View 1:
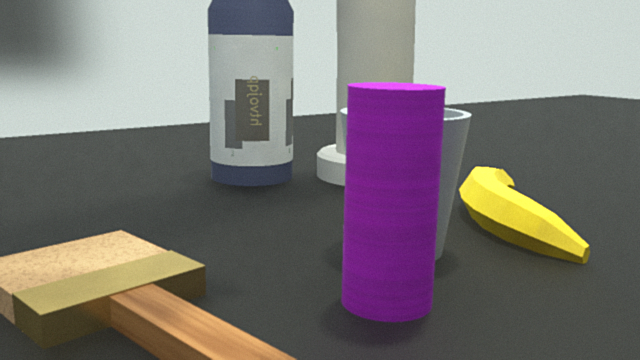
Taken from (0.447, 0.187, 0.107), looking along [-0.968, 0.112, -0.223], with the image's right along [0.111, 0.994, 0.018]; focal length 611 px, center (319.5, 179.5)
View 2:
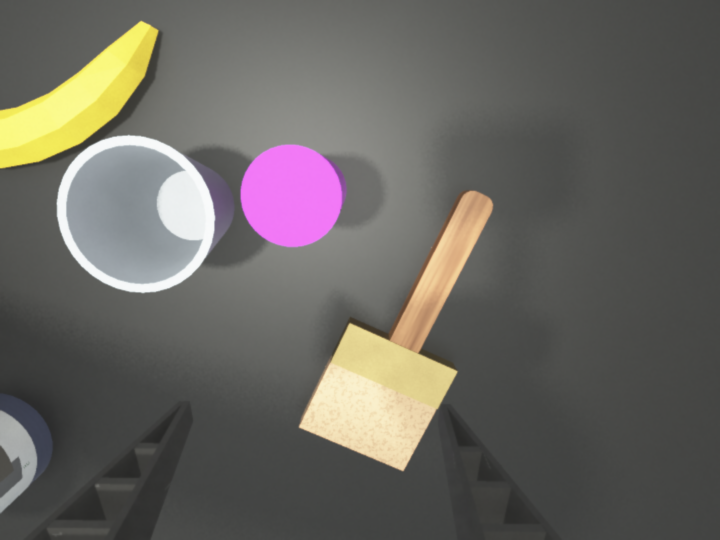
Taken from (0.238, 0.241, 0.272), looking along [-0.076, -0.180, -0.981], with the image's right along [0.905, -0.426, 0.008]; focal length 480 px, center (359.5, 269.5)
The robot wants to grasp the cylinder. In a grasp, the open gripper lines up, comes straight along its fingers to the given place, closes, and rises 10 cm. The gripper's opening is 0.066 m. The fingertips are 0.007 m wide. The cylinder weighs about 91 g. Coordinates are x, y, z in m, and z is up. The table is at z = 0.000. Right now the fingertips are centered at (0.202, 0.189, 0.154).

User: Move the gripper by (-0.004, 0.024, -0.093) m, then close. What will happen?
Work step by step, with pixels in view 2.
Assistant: Open fingertips: (228, 269) and (375, 271)
Their height above the table: 0.061 m
Way in: clear.
Between the pads: nothing. They close 0.012 m to the side of it.
Answer: The fingers miss it, and close on air.

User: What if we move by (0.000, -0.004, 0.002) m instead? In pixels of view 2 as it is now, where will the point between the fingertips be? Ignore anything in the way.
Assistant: (321, 430)

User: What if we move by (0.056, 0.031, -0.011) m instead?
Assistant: (454, 213)

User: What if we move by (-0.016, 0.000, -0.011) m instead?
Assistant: (270, 415)

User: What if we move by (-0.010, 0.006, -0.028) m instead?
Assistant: (286, 367)

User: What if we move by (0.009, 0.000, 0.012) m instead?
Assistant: (345, 419)

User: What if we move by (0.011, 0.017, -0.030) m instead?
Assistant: (330, 308)

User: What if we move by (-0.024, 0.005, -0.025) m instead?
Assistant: (246, 393)
